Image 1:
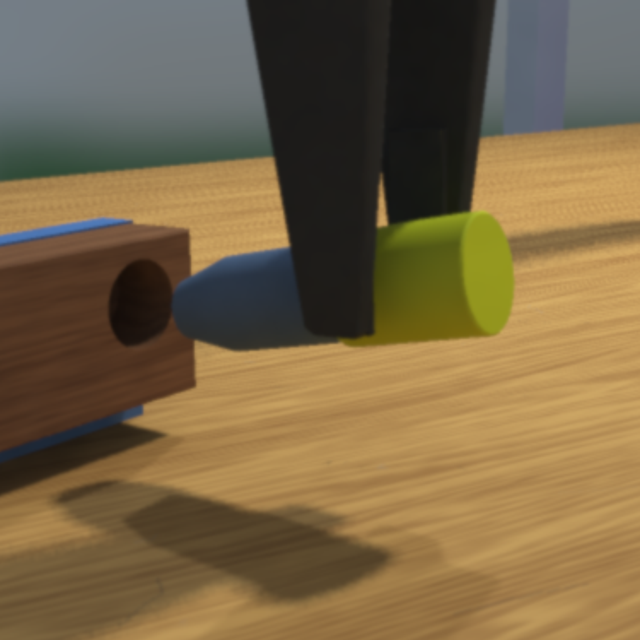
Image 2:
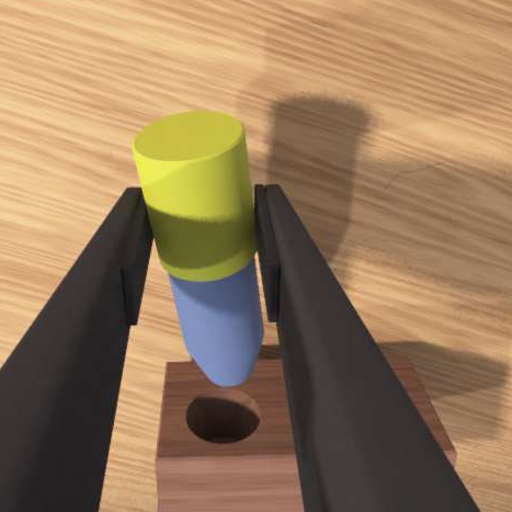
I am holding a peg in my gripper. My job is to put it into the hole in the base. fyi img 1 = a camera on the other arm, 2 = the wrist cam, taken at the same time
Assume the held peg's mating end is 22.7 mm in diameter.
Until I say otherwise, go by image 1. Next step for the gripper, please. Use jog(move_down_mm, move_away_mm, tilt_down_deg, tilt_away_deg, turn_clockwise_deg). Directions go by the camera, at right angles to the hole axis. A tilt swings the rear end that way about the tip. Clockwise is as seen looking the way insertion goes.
jog(0.7, 2.5, 12, -4, 0)
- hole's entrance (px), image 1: (141, 304)
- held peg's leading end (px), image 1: (190, 309)
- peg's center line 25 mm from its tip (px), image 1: (276, 299)
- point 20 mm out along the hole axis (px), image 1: (198, 313)
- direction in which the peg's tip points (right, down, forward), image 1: [-0.77, 0.04, 0.64]
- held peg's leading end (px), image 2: (229, 366)
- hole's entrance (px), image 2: (223, 414)
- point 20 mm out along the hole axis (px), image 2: (222, 361)
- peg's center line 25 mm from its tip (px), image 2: (218, 304)
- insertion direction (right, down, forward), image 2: [0.01, 0.93, 0.37]
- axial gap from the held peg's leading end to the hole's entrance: 1.9 cm
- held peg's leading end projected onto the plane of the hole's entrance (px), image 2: (230, 417)
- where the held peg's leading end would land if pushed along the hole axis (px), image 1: (135, 300)

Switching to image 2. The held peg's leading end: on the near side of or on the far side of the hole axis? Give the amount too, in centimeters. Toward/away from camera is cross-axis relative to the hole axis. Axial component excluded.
0.1 cm to the near side

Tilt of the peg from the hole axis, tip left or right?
right
